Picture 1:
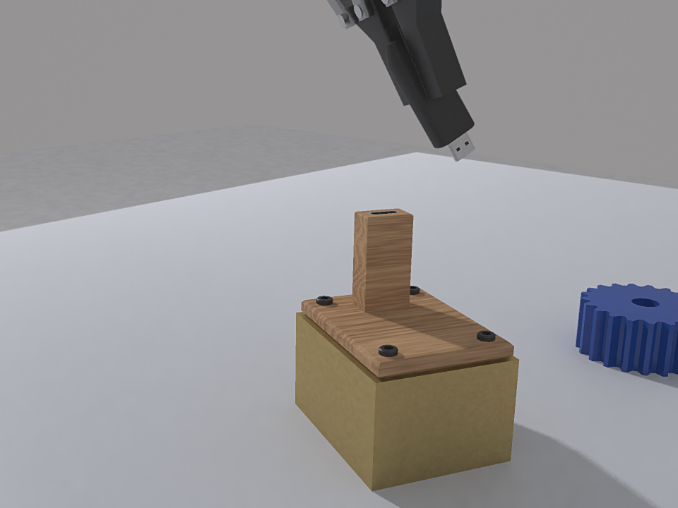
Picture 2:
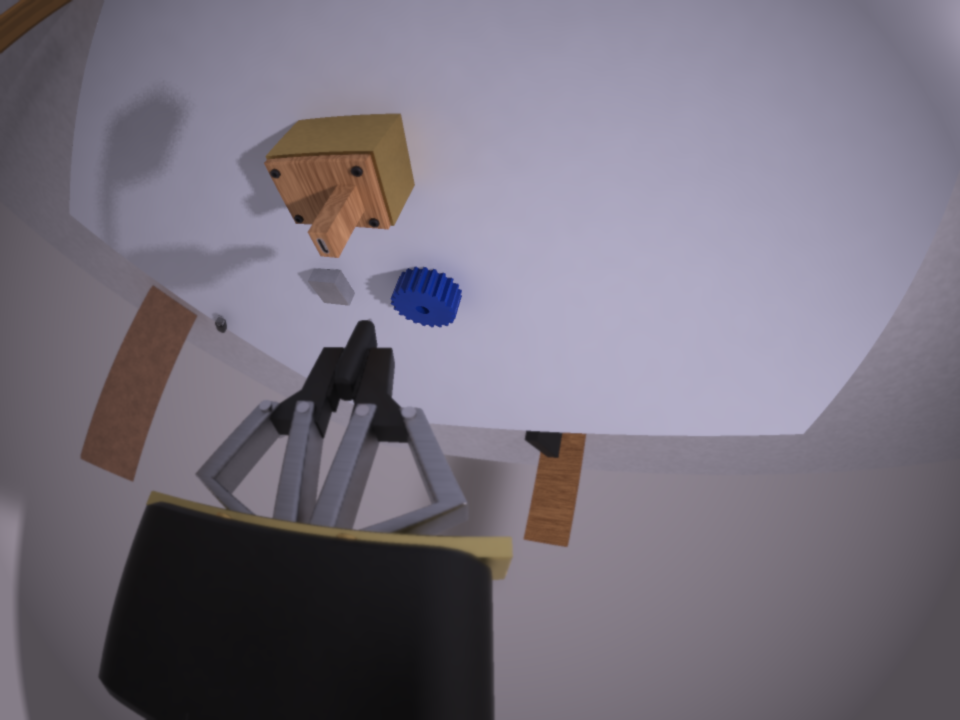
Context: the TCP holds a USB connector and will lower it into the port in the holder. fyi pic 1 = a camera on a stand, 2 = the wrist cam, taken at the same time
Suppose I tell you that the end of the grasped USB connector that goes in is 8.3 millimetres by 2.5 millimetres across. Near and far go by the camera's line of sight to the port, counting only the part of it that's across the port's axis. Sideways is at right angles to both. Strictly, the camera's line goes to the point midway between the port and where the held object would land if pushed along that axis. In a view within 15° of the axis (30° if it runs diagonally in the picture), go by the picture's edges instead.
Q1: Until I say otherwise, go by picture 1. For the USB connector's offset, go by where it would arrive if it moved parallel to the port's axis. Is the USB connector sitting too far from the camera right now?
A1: Yes

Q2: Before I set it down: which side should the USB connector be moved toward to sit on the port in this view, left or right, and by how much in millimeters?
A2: Left, 24 millimeters

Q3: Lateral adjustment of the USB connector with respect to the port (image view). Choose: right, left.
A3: Left

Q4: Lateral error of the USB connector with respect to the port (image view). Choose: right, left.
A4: Right

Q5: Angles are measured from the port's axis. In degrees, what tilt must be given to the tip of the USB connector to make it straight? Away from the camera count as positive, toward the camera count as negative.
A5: -4°

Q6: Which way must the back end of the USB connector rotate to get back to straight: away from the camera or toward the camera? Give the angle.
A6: Away from the camera, 4°

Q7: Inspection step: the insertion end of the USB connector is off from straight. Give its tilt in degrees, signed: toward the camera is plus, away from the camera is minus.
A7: -4°

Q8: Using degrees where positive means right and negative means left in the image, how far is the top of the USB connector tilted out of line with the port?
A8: -32°

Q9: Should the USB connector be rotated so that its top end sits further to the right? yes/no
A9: yes

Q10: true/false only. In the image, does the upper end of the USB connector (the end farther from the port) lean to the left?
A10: true
